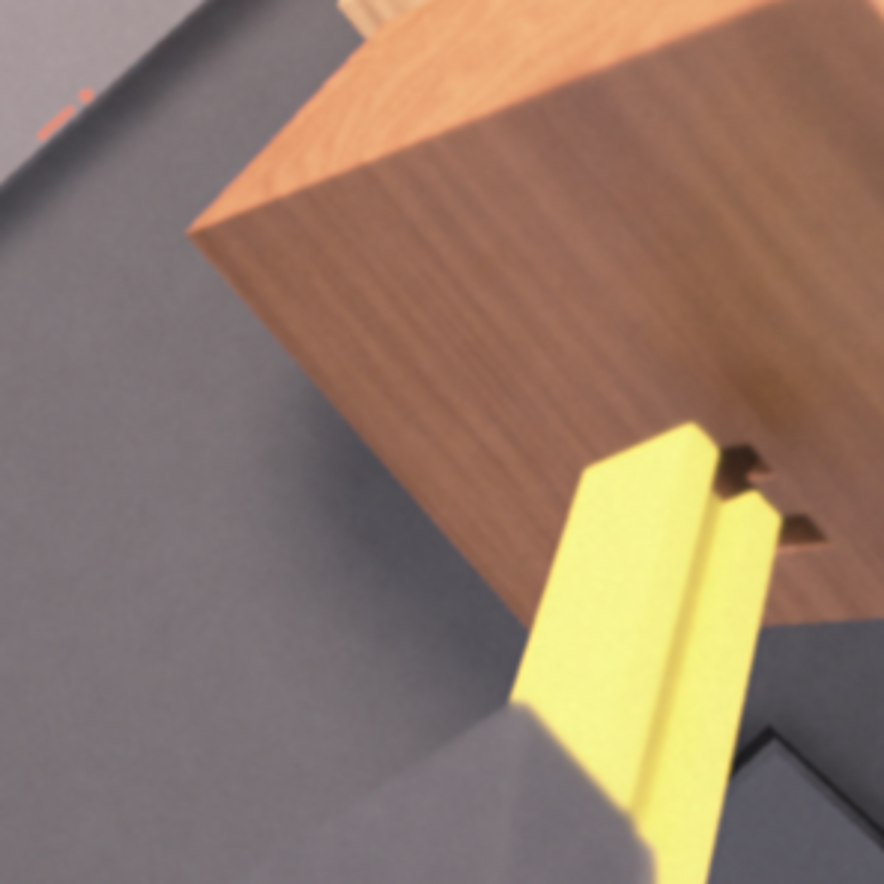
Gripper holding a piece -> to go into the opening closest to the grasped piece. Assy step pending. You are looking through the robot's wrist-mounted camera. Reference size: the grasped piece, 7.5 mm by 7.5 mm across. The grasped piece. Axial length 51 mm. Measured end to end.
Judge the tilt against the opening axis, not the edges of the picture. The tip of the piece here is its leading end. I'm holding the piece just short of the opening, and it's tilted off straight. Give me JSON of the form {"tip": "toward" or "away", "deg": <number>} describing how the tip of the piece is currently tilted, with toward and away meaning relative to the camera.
{"tip": "away", "deg": 13}
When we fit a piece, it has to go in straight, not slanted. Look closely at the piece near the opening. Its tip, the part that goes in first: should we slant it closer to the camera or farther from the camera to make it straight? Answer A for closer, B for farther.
A
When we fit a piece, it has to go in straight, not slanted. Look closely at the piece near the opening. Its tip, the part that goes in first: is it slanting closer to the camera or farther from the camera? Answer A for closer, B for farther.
B
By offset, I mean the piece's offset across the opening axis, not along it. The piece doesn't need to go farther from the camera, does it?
Yes, it does.
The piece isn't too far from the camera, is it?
No, it isn't.
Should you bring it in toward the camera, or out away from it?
Out away from it
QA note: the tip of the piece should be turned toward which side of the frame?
Right
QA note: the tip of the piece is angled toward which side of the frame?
Left
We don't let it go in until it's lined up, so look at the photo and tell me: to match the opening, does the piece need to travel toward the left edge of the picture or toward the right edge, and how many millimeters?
Toward the right edge, 3 mm
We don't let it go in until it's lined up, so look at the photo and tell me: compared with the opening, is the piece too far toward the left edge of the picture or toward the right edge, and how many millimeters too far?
Toward the left edge, 3 mm
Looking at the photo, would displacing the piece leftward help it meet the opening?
No
